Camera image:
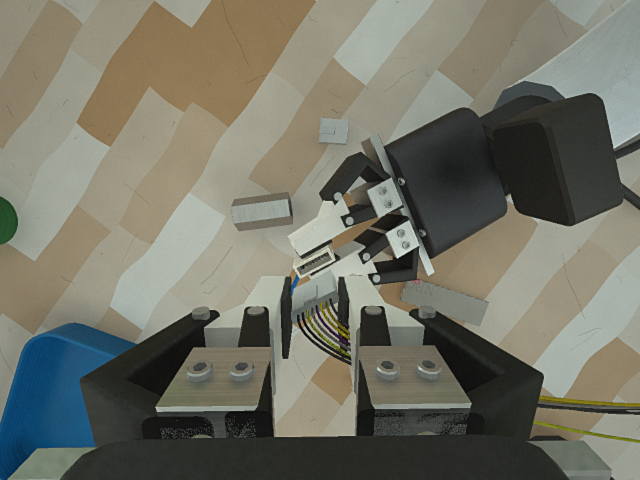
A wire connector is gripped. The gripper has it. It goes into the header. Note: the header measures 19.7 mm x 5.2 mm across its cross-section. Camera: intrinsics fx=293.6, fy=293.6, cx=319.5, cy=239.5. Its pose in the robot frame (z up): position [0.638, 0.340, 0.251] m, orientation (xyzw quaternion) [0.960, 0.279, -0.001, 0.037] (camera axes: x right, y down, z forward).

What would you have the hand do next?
Move the wire connector 1.5 mm farther from the camera. Then slide it straight in.
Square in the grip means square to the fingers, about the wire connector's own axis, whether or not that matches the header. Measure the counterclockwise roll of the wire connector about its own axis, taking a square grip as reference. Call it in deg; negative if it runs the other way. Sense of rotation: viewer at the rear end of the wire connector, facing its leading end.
29
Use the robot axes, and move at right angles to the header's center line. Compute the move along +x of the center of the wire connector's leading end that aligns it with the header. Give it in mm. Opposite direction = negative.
0.7
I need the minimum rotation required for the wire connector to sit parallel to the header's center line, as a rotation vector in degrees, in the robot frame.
[0, 0, 0]
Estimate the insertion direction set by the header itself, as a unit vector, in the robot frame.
[-0.14, 0.15, -0.98]
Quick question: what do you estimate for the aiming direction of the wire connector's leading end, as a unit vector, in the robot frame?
[-0.14, 0.15, -0.98]
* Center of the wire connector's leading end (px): (314, 283)
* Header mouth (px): (314, 263)
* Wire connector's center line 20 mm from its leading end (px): (314, 303)
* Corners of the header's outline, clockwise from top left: (296, 268), (327, 251), (332, 259), (300, 275)
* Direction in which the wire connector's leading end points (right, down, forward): [-0.01, -0.27, 0.96]
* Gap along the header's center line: 29.2 mm
